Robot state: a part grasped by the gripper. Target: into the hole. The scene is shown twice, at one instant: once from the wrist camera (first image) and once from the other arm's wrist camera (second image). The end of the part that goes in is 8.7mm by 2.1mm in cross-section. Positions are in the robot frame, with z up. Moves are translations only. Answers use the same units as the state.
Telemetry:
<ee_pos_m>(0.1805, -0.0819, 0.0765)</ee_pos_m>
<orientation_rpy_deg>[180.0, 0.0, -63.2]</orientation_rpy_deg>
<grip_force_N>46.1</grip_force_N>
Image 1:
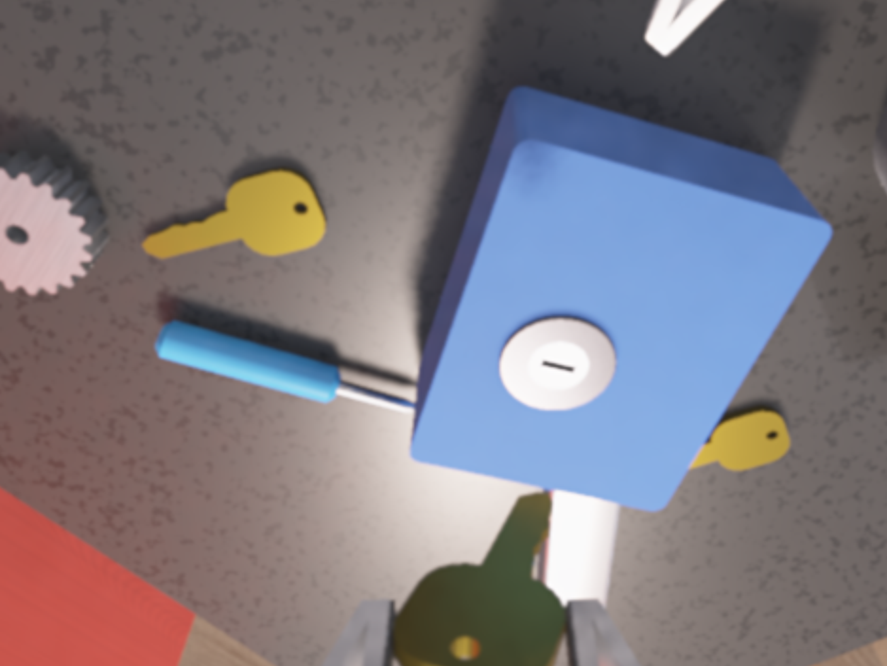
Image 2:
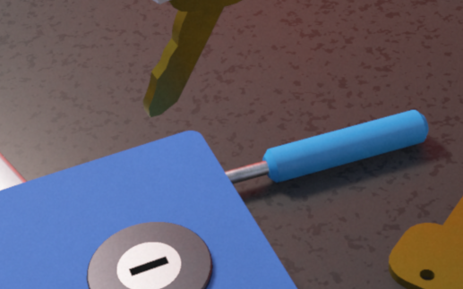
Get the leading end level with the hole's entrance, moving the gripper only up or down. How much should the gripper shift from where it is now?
(0.0000, 0.0000, -0.0416)
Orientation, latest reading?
[180.0, 0.0, -63.2]
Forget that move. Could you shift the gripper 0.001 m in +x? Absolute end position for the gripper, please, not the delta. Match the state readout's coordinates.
(0.1815, -0.0819, 0.0765)
